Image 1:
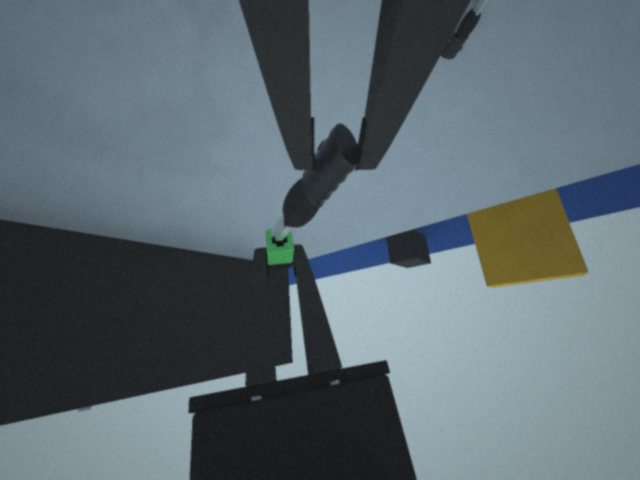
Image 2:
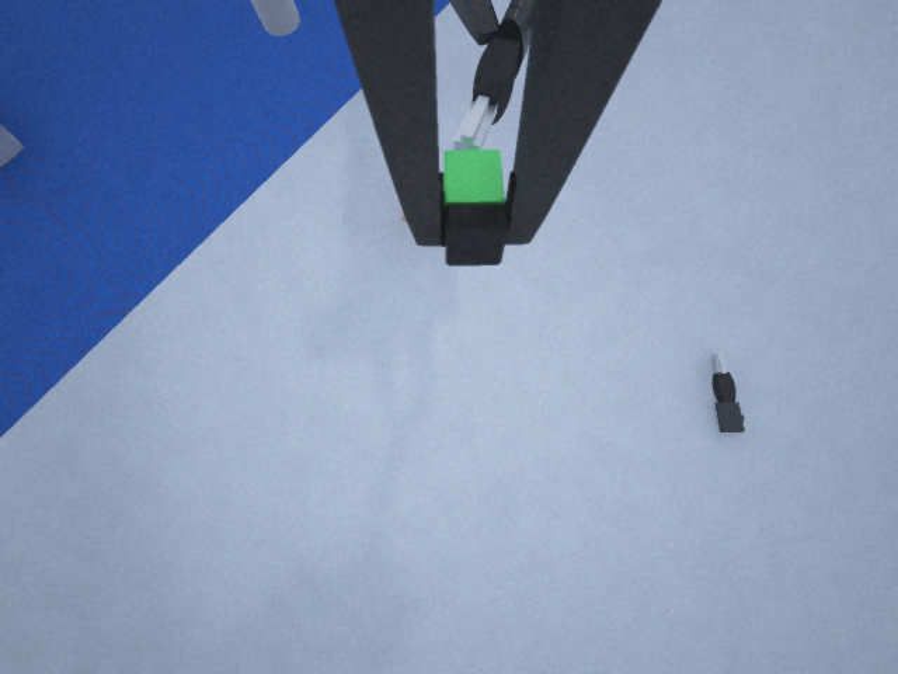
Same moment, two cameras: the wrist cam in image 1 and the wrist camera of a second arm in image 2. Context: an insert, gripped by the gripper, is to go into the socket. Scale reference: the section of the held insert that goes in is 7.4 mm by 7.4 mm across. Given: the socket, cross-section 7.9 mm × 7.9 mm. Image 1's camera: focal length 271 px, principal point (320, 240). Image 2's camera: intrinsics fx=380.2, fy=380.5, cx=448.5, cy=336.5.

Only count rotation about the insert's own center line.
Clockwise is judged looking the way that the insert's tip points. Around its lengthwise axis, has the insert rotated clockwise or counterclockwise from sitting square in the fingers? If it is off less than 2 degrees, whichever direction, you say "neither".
counterclockwise
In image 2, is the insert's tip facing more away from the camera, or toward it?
toward
